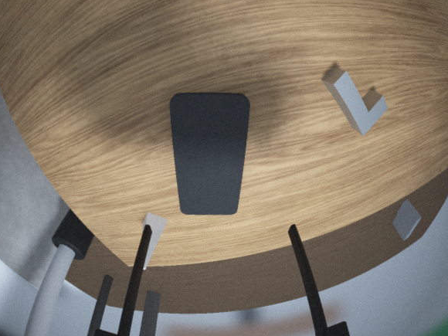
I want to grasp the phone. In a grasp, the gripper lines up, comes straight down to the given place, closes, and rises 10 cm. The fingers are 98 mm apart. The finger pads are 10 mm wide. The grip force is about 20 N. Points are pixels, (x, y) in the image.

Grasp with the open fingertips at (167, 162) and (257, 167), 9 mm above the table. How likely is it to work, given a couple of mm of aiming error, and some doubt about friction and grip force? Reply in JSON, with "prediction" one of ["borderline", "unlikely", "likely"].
{"prediction": "borderline"}
